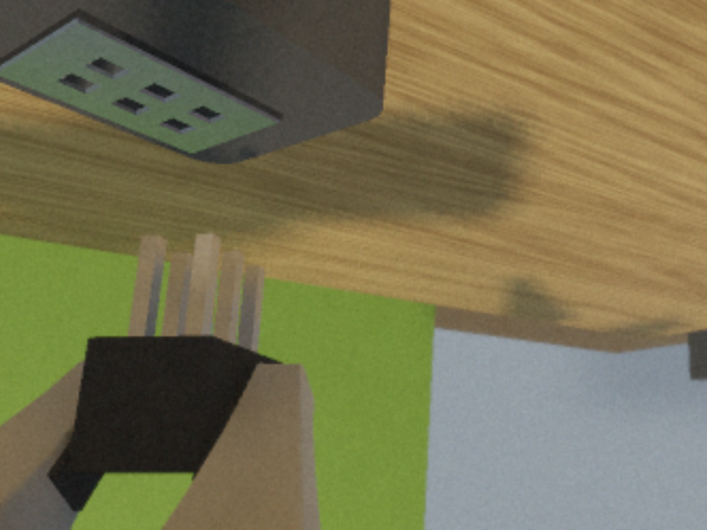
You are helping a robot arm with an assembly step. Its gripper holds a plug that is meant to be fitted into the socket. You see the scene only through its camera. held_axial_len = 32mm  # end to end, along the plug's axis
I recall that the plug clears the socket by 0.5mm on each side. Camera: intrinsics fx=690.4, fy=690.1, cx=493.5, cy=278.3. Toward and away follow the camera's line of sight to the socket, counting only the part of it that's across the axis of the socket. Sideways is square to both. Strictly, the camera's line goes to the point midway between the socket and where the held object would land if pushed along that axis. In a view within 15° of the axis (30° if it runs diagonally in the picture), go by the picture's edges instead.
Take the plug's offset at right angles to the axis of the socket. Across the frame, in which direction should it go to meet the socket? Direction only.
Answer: left
